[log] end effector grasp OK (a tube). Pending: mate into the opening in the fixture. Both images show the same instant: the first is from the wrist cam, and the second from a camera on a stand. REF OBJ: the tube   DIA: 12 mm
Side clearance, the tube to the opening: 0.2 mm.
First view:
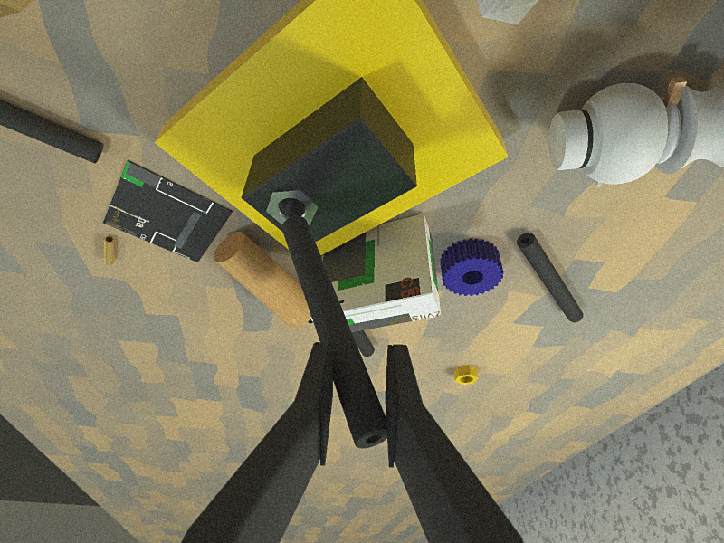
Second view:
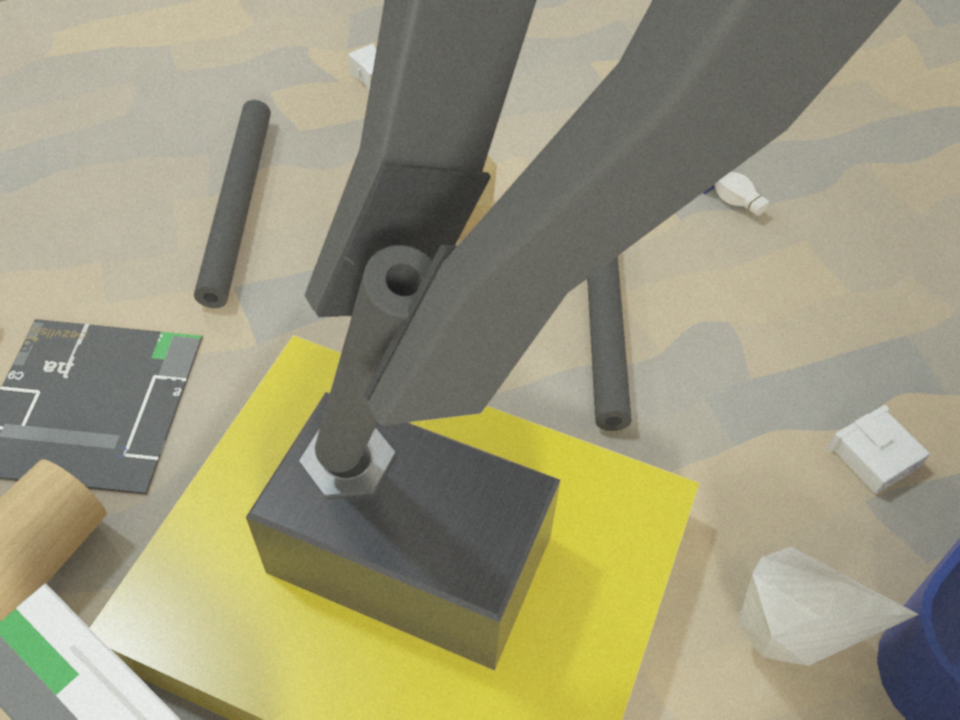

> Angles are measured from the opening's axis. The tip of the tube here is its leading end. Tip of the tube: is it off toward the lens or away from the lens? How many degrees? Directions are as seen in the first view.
Away from the lens, 7.3°
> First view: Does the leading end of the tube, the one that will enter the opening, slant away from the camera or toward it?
away
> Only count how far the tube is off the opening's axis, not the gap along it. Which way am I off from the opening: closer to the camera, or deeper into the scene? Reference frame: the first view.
Deeper into the scene.
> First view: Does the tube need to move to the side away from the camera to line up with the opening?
No
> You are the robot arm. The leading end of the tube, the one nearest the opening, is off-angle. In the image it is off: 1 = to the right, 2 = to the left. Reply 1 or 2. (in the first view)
2
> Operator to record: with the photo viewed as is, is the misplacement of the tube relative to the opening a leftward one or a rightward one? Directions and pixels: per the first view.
Rightward
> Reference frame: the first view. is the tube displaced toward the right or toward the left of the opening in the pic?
toward the right
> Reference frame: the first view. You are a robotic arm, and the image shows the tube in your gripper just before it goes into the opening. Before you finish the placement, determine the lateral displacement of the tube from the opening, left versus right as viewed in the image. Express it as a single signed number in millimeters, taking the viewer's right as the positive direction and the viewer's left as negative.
+2.7 mm
